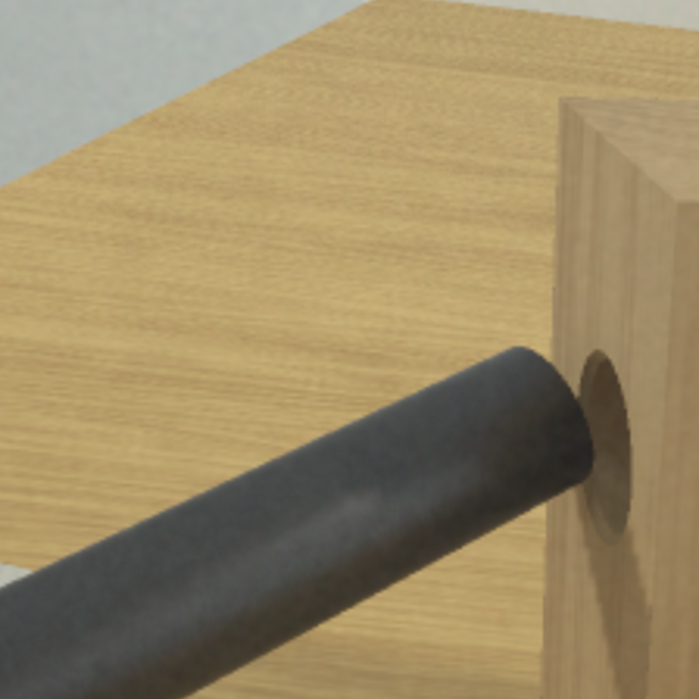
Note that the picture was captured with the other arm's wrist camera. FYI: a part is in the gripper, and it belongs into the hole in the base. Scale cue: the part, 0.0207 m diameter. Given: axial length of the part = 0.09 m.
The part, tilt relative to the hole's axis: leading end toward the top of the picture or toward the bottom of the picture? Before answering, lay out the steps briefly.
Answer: Leading end at (545,416)
50 mm back along its center line: (206,587)
If it were straight, that would be at (145,439)
The difference has a component of 149.0 px toward the bottom of the picture
At about 8.24 px/mm, that's 149.0 / 8.24 = 18.1 mm
Its back end leans asin(18.1 / 50) = 21° that way, so its leading end points toward the top of the picture
Final answer: Up
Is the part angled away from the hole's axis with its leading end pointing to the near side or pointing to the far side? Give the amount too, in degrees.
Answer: 15° to the far side
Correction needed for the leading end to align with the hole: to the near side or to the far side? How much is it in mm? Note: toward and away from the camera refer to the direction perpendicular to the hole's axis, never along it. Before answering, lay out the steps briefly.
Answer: Leading end at (545,416), hole at (603,448)
Gap along the axis ≈ 4.6 mm
Pushed straight in, it lands at (578,414)
Its miss has a component of 21.7 px to the far side
Scale that way ≈ 1.96 px/mm
Offset = 21.7 / 1.96 = 11.1 mm
Final answer: 11.1 mm to the near side
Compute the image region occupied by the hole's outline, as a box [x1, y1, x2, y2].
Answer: [579, 359, 629, 536]
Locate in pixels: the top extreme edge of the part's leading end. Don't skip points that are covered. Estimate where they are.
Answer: (515,346)
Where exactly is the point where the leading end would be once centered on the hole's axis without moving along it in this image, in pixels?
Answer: (568,450)
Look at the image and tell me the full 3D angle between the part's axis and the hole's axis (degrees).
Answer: 26
